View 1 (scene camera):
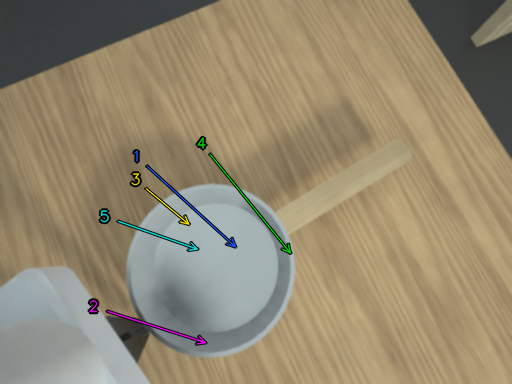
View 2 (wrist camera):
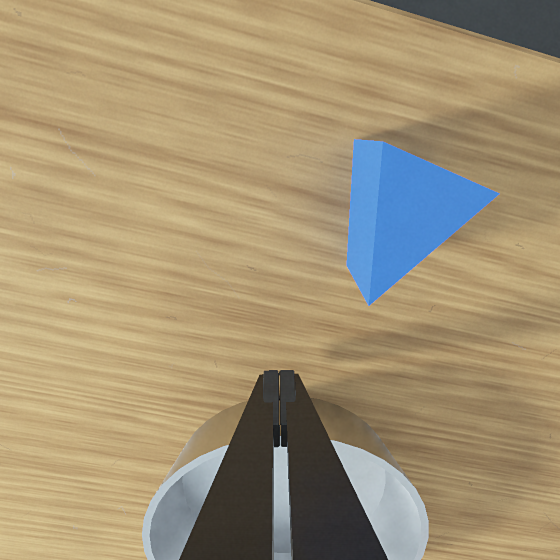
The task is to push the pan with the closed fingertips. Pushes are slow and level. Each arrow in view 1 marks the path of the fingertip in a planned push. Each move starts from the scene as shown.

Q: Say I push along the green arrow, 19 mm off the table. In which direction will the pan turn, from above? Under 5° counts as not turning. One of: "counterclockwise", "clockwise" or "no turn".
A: clockwise

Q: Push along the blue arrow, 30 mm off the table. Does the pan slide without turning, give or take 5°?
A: No.
